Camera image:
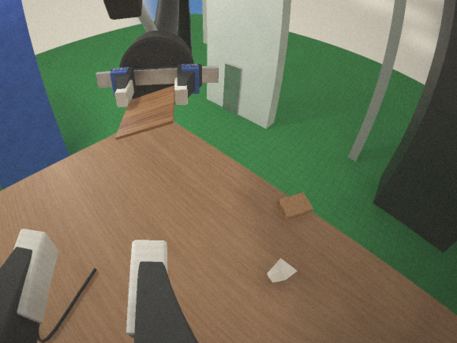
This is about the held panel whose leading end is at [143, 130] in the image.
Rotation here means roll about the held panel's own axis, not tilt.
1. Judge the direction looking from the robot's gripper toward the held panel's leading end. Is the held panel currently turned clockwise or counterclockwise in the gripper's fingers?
clockwise
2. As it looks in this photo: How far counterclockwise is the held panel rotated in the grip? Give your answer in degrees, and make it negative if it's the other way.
17
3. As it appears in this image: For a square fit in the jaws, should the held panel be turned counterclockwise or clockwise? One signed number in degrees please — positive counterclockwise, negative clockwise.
-17
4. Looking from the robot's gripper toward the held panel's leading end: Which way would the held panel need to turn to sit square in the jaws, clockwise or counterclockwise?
counterclockwise
